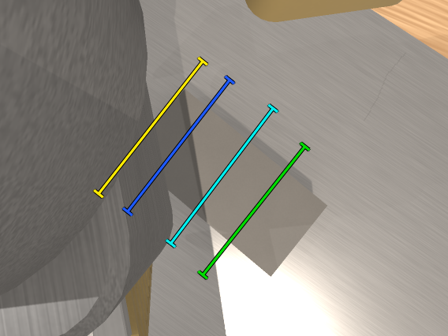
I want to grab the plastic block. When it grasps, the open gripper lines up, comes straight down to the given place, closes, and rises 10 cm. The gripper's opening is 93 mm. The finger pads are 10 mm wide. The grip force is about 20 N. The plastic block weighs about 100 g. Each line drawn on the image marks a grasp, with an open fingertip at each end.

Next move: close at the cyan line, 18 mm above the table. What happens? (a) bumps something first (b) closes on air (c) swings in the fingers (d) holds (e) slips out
d
